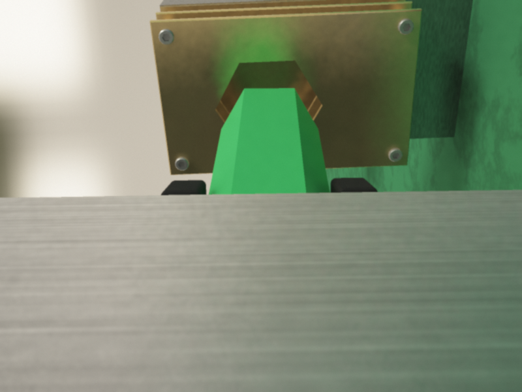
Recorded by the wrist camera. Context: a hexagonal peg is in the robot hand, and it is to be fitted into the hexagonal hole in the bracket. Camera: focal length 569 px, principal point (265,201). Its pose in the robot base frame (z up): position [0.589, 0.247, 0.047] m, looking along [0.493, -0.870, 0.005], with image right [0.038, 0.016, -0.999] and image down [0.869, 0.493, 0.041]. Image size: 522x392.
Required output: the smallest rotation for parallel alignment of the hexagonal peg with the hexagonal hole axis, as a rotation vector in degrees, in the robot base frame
[-1, 0, 0]

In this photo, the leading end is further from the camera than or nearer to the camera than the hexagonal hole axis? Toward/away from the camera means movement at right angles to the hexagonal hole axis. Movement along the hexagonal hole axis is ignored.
Further

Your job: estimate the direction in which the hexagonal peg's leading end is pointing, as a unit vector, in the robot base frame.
[0.00, -1.00, -0.02]

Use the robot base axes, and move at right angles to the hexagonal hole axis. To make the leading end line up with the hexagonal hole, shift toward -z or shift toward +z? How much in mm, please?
0.1 mm -z

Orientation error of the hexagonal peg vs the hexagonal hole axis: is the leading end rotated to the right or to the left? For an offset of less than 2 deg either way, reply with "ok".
ok

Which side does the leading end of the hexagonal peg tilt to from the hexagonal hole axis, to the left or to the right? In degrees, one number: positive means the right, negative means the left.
1

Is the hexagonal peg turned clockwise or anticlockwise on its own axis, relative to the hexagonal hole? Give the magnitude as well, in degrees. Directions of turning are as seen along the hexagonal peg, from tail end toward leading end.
2 deg clockwise

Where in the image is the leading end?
(269,128)

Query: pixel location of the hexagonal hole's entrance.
(268,107)

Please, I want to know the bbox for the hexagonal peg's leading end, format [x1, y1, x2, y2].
[224, 88, 315, 166]

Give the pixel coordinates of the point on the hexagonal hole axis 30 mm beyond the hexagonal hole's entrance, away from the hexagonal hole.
(270,138)

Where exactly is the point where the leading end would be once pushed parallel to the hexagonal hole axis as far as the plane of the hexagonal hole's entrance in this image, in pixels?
(268,116)
